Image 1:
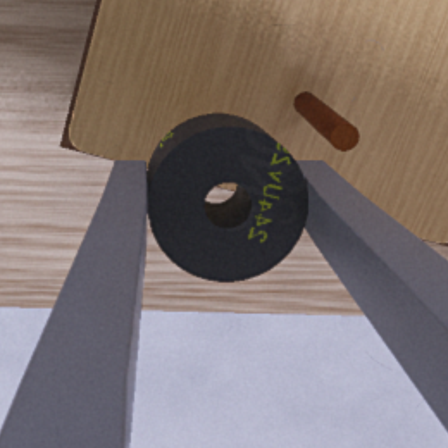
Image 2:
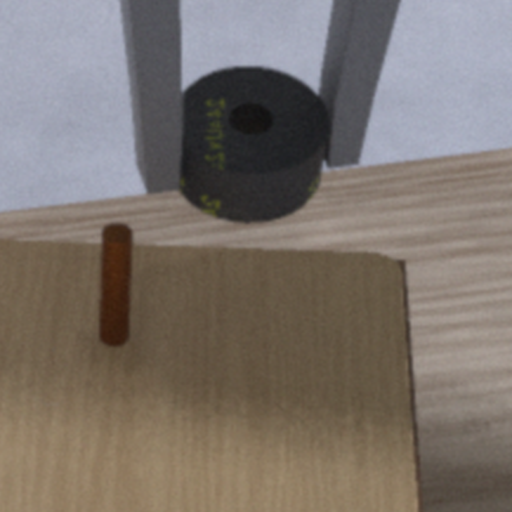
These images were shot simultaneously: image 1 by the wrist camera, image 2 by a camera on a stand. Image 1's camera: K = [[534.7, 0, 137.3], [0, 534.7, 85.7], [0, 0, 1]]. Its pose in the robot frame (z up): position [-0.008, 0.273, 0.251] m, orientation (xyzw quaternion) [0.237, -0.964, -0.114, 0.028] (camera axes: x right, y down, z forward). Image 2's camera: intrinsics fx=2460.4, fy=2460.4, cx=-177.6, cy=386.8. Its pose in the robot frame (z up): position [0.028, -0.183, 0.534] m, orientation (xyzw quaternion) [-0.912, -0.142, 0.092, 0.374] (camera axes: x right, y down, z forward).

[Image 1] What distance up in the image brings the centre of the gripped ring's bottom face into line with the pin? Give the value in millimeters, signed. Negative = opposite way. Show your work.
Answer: Leading end at [216, 182], pin at [345, 137]
Gap along the axis ≈ 5.7 mm
Pushed straight on, it lands at [213, 174]
Its miss has a component of 37.1 px down in the image
Scale that way ≈ 3.3 px/mm
Offset = 37.1 / 3.3 = 11.2 mm
=> 11.2

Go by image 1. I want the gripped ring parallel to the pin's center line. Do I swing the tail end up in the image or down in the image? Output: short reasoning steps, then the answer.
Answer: Leading end at [216, 182]
10 mm back along its center line: [222, 194]
If it were straight, that would be at [221, 198]
The difference has a component of 3.9 px up in the image
At about 3.56 px/mm, that's 3.9 / 3.56 = 1.1 mm
Its tail end leans asin(1.1 / 10) = 6° that way, so its leading end points down in the image
=> down

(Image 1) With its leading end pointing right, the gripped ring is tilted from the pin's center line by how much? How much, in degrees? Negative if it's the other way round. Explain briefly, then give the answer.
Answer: Leading end at [216, 182]
10 mm back along its center line: [222, 194]
If it were straight, that would be at [221, 198]
The difference has a component of 0.4 px right
At about 3.85 px/mm, that's 0.4 / 3.85 = 0.1 mm
Its tail end leans asin(0.1 / 10) = 1° that way, so its leading end points left
=> -1
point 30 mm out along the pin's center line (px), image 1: [394, 180]
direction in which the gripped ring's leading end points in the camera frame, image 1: [-0.01, -0.12, 0.99]
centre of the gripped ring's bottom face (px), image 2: [245, 169]
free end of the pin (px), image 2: [117, 233]
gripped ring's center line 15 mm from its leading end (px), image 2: [250, 128]
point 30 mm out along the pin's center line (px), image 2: [120, 143]
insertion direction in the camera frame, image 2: [0.06, 0.71, 0.70]
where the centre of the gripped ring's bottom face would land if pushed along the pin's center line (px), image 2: [244, 185]

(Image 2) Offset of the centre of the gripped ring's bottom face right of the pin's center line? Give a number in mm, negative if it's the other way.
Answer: 32.3

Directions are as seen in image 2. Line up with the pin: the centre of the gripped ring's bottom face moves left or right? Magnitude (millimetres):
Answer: left, 32.3 mm

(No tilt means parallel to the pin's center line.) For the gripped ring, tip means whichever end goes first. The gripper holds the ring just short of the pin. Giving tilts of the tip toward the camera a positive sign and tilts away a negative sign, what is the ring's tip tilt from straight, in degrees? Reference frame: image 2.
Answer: -6°

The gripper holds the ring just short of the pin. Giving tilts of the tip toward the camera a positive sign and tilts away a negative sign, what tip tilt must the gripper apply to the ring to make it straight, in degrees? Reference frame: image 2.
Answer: +6°
